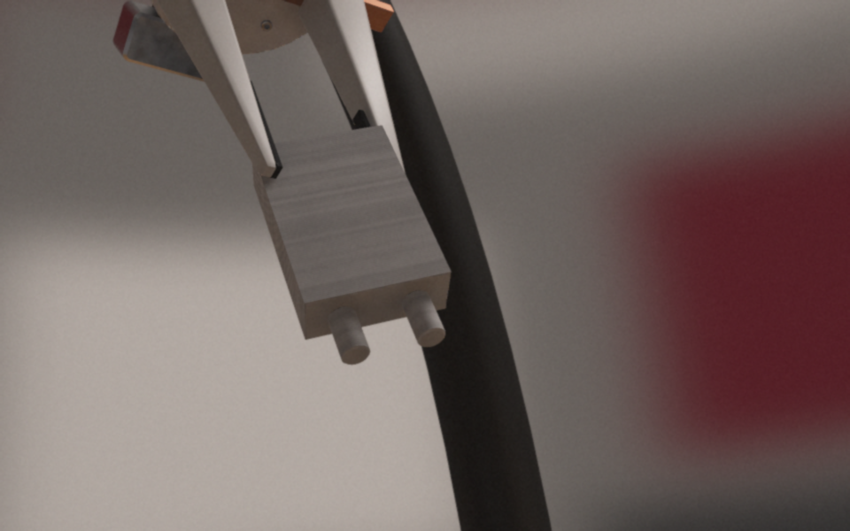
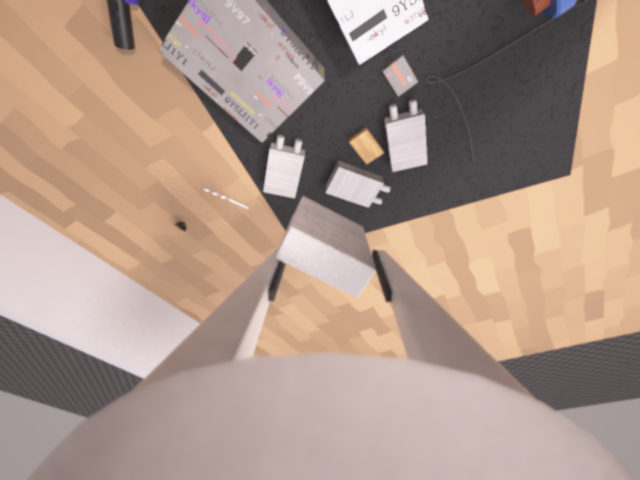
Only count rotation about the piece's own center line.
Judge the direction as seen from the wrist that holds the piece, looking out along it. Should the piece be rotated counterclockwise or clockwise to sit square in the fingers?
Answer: Counterclockwise
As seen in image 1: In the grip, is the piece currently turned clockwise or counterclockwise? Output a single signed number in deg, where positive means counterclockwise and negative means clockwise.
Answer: 28
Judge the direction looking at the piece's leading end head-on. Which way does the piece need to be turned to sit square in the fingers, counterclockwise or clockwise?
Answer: Clockwise
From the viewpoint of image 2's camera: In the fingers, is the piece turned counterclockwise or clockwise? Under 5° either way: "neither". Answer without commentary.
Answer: Clockwise
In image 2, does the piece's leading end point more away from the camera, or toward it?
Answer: Away
